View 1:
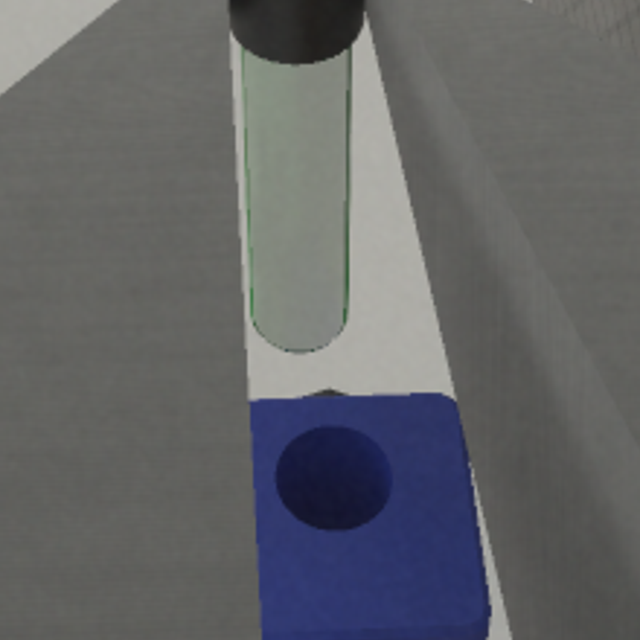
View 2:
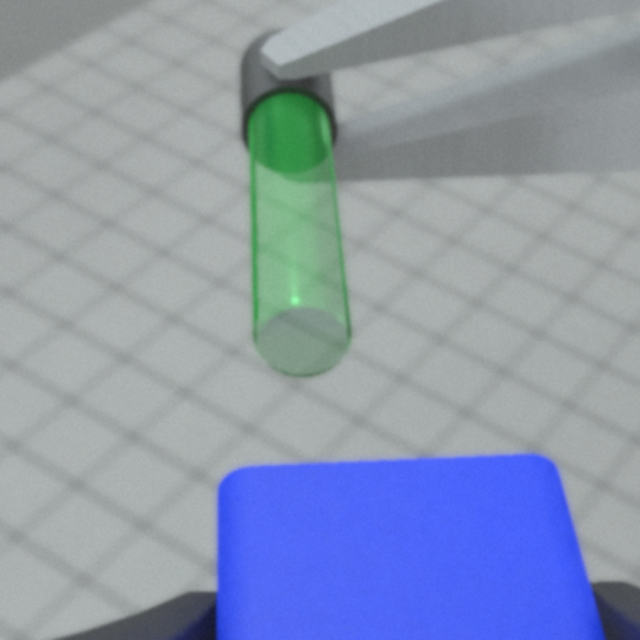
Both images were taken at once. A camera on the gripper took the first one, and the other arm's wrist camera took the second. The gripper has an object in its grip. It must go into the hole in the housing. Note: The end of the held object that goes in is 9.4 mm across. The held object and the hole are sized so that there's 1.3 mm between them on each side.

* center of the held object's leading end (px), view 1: [299, 315]
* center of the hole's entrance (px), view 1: [333, 477]
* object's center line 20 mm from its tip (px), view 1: [297, 177]
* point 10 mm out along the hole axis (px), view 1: [335, 420]
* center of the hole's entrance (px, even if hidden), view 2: [345, 548]
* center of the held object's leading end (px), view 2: [303, 343]
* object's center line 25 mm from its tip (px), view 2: [293, 200]
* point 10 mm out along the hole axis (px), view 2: [338, 467]
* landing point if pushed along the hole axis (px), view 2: [315, 518]
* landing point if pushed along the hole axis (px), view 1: [297, 457]

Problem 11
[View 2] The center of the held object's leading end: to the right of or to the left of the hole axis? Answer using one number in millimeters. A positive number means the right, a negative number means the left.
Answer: -2.3

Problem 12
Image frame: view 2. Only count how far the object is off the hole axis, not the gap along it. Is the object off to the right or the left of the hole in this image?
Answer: The left

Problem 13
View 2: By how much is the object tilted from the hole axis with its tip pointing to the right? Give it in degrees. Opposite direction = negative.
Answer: 0

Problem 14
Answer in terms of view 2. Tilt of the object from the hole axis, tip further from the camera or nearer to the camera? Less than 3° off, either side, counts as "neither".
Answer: neither

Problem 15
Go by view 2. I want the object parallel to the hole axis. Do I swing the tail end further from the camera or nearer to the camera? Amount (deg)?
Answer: 1° further

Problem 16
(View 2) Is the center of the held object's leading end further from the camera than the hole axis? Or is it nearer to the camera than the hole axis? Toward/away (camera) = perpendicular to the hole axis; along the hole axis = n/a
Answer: nearer
